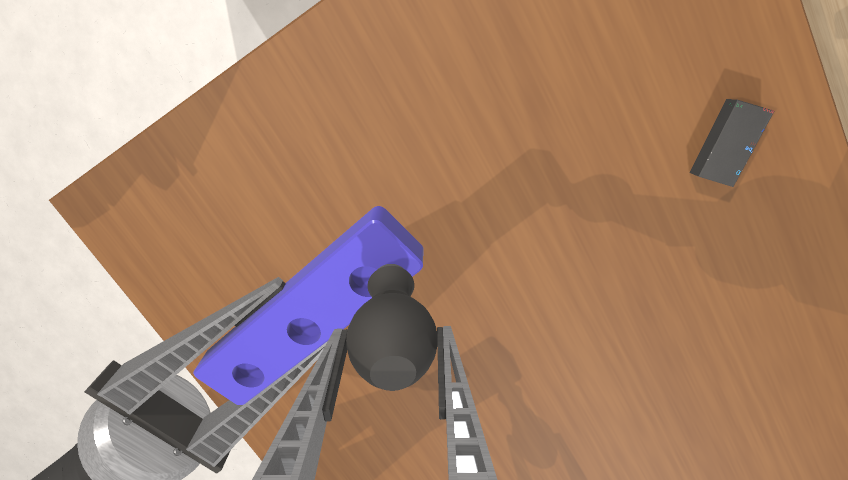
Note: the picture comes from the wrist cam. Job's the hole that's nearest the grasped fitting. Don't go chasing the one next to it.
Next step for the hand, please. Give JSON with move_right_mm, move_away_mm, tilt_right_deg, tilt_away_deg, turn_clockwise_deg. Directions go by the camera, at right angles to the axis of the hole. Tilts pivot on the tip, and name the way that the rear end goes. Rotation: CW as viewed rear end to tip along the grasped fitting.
{"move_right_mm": -10.3, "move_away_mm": 5.7, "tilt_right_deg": -5, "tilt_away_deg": 2, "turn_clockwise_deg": 0}
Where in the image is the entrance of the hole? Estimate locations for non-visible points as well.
[366, 281]
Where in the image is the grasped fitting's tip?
[390, 278]
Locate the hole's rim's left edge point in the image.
[348, 278]
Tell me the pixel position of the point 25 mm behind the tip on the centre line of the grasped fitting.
[391, 310]
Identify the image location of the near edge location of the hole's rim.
[369, 266]
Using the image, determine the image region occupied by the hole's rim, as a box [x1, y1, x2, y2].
[348, 266, 385, 296]
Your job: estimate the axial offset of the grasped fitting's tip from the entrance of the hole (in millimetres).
1.9 mm
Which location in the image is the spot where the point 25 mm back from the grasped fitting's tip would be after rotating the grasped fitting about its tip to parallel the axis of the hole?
[385, 311]
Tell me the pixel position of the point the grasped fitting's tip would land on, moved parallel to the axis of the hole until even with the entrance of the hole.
[391, 275]
